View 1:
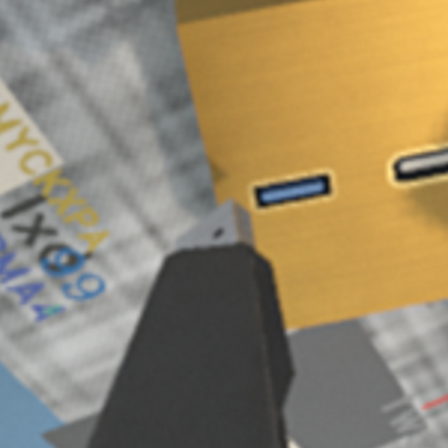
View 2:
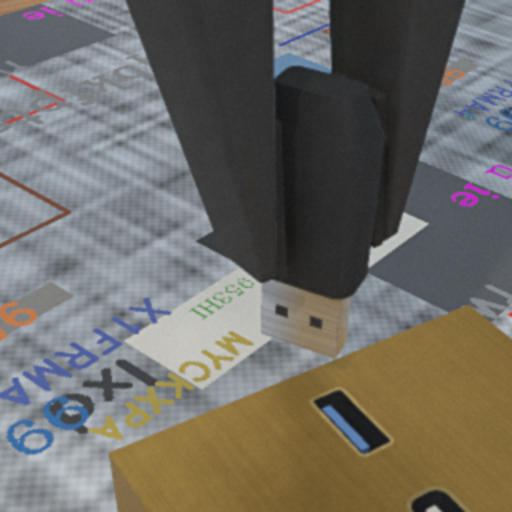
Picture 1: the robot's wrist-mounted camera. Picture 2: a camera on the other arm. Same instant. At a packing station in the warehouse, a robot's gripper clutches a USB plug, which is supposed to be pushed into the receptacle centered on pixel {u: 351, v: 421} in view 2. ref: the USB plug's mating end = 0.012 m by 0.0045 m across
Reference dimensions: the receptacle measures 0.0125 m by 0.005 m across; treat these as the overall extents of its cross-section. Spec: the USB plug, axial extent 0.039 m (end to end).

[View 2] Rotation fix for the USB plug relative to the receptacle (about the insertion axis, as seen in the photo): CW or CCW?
CW
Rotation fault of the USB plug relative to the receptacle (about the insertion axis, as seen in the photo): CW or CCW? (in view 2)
CCW
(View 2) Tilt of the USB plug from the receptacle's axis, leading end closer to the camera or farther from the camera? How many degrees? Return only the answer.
Farther, 1 degree
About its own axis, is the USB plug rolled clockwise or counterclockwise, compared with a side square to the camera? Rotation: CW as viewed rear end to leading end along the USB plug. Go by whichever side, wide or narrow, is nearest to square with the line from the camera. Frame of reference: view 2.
Clockwise
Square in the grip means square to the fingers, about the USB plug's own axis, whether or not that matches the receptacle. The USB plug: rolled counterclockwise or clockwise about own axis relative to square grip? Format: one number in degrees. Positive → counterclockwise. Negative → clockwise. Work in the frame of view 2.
31
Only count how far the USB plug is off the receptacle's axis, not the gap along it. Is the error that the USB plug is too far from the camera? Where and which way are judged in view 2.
Yes
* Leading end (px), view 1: x=212, y=226
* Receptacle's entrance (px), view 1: x=292, y=190
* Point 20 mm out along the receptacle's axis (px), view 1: x=311, y=277
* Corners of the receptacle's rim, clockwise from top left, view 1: x=251, y=186, x=330, y=171, x=333, y=195, x=256, y=210
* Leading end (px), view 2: x=303, y=338
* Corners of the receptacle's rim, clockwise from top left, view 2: x=311, y=401, x=339, y=388, x=392, y=441, x=363, y=455
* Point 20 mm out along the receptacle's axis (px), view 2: x=363, y=308
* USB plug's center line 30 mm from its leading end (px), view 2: x=316, y=153
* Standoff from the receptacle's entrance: 5.4 mm
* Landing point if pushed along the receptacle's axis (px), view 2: x=301, y=366
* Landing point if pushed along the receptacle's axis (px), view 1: x=209, y=204
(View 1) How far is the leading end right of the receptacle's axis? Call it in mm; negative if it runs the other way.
-13.3
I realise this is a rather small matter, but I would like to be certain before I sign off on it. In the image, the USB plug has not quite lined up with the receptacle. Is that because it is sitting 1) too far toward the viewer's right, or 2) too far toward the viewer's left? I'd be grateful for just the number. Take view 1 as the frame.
2
